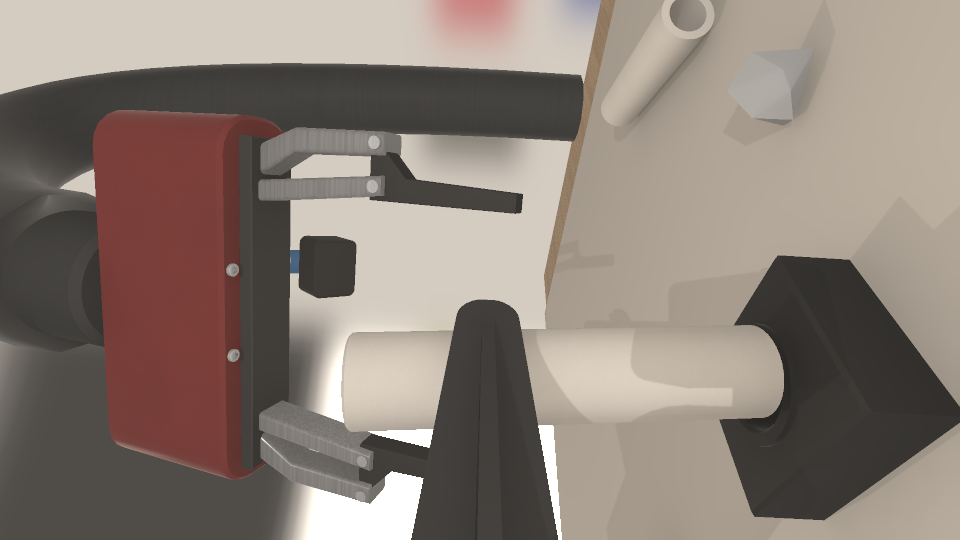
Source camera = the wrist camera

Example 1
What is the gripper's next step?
Swing the grasped pipe's back end 5° up in the image and 3° away from the camera, pivoting on its tip. Move the grasped pipe 3.6 mm down in the image and 7.4 mm away from the camera. Then slide it straight in.
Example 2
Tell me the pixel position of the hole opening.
(753, 383)
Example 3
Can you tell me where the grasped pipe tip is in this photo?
(753, 370)
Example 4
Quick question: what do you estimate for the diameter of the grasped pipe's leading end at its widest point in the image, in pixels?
94
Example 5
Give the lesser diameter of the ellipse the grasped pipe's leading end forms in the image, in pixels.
55
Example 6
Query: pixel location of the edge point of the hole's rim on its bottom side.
(754, 429)
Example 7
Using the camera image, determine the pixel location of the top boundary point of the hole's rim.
(751, 339)
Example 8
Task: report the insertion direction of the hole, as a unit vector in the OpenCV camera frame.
[1.00, 0.06, 0.02]
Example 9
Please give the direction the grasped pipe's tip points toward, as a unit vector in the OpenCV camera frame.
[1.00, -0.01, 0.08]
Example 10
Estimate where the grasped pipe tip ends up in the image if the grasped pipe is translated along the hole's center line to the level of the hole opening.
(767, 371)
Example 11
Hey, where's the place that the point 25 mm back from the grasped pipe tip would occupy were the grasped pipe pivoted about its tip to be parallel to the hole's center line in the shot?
(663, 365)
